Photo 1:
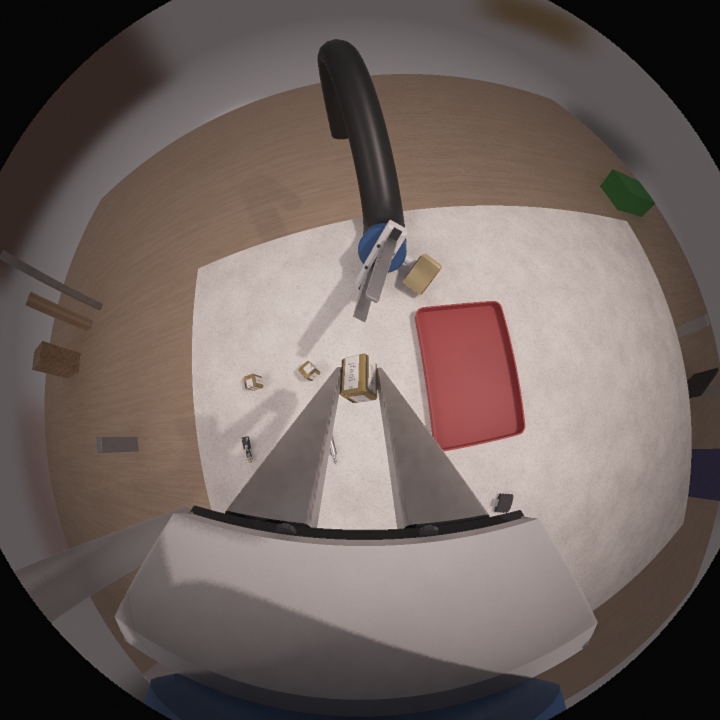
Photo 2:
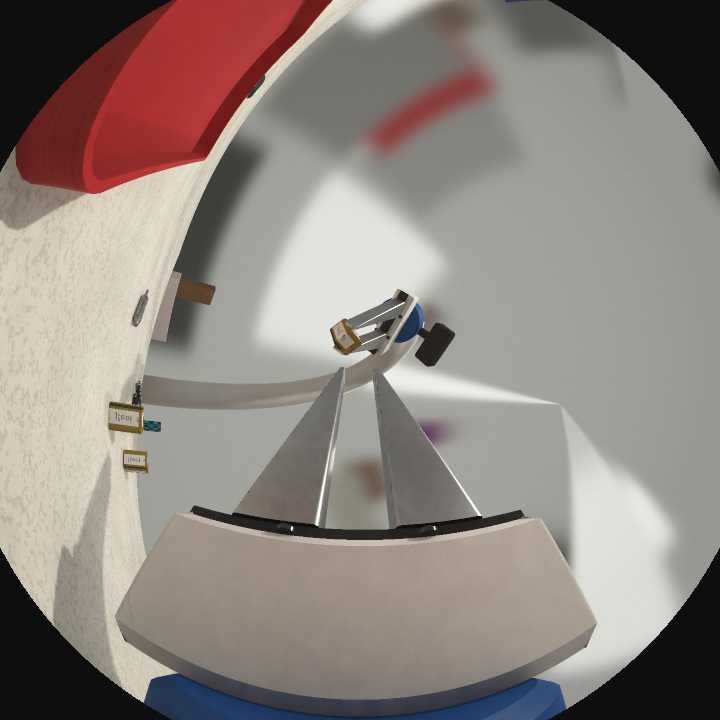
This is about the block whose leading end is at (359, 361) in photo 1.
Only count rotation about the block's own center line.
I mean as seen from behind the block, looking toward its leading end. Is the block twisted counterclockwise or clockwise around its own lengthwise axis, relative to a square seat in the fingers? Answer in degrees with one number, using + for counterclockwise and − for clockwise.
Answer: 29
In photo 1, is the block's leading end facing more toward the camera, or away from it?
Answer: Away
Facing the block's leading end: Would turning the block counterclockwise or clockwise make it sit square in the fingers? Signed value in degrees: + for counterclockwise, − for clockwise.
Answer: 29
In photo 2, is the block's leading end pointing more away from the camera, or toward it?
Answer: Toward
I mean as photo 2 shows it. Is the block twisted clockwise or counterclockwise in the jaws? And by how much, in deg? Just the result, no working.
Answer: Clockwise, 29 deg
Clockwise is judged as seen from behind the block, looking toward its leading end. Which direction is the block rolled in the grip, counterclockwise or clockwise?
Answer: Counterclockwise
